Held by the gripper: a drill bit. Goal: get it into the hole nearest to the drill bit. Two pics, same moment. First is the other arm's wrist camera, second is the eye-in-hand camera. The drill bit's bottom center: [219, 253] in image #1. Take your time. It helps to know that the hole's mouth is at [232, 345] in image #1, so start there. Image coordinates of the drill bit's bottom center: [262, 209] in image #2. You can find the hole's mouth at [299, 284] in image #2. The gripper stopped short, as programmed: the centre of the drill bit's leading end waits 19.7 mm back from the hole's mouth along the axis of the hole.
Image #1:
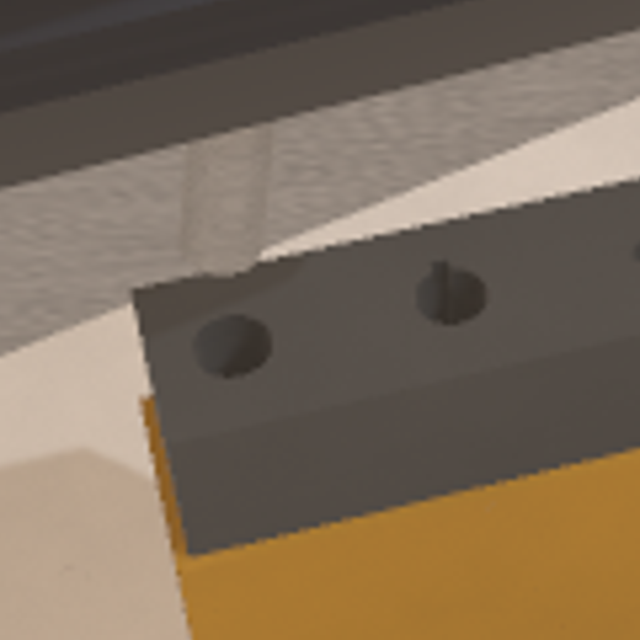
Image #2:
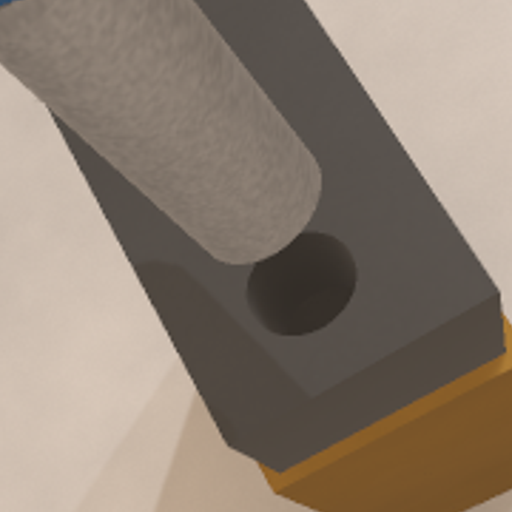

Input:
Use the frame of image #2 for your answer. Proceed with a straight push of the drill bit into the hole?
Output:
No. Tilt the drill bit's back end 10° right and 8° down in the image, pivoting on its bottom. Shift the drill bit 0.8 mm left and 0.7 mm down in the image. Then push it straight in.
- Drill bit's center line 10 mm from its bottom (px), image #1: [225, 193]
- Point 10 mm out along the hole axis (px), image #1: [224, 297]
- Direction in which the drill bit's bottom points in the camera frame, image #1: [-0.15, 0.78, 0.60]
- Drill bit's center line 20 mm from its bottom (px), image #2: [148, 86]
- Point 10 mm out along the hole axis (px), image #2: [278, 254]
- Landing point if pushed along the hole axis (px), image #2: [308, 276]
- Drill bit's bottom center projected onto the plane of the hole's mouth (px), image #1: [235, 351]
